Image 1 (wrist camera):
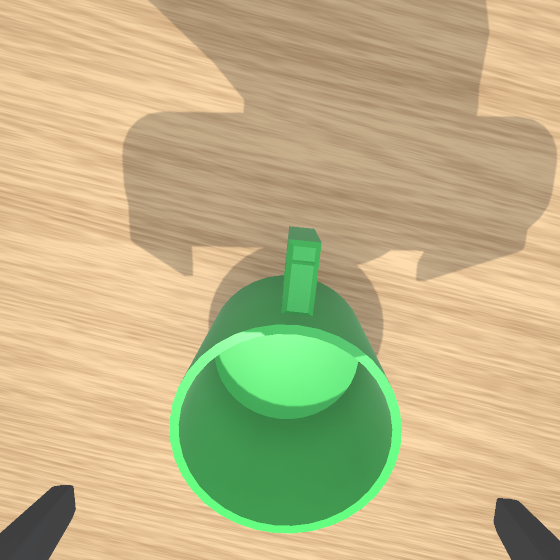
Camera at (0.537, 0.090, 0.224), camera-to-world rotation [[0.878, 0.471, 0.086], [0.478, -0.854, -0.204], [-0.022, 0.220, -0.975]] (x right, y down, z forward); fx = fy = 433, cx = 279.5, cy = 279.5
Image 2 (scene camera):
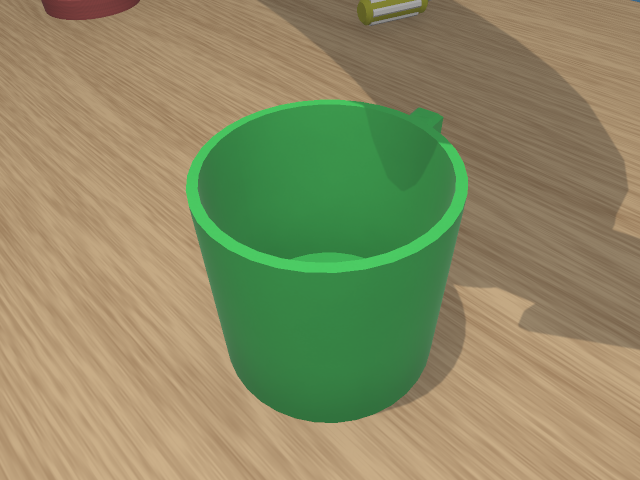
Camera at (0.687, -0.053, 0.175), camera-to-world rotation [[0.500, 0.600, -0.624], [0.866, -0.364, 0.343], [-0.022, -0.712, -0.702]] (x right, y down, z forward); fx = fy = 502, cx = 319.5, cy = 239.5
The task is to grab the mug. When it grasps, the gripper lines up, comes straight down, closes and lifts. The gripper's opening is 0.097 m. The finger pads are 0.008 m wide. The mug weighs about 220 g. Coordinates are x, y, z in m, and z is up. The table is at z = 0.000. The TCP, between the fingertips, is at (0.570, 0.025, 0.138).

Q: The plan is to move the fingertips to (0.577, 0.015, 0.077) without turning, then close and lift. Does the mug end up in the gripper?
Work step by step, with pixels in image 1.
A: Open fingertips: (158, 411) and (417, 418)
Their height above the table: 0.077 m
Way in: clear.
The fingers overlap it by 0.005 m from their tips.
Width at the pads: 0.083 m
Once gripped, the pads press on it head-on.
Weight: about 220 g
Center of mass: (287, 366), 0.001 m horizontally from the middle of where it's gripped
The pads can hold that.
Answer: Yes

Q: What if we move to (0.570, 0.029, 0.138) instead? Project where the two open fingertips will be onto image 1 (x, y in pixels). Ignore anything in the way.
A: (80, 486) and (504, 499)
